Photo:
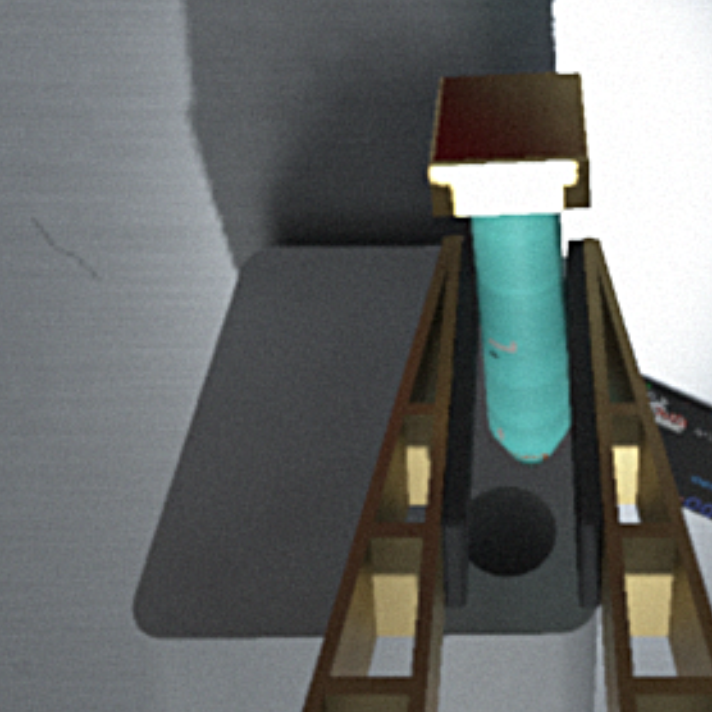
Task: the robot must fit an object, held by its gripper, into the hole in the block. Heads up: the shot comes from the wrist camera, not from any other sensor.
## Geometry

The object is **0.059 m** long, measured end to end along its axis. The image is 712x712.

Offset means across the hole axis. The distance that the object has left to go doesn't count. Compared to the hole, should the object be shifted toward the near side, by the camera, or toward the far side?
Toward the near side, 5 mm.
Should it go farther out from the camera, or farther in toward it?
Farther in toward the camera, 5 mm.
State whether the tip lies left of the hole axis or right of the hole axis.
Right
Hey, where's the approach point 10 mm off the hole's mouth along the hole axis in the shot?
(507, 477)
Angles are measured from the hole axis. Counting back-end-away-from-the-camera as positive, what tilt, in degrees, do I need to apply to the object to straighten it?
2 degrees
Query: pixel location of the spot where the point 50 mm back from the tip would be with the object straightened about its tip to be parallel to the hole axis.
(537, 162)
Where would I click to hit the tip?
(532, 451)
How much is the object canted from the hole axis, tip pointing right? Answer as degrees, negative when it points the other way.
4
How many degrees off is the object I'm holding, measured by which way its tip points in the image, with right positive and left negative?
4°
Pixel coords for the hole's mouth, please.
(507, 529)
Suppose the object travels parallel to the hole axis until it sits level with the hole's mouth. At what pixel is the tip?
(531, 499)
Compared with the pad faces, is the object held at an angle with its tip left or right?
Right
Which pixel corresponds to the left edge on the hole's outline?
(457, 529)
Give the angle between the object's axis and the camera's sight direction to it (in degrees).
40°
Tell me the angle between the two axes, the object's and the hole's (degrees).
4°
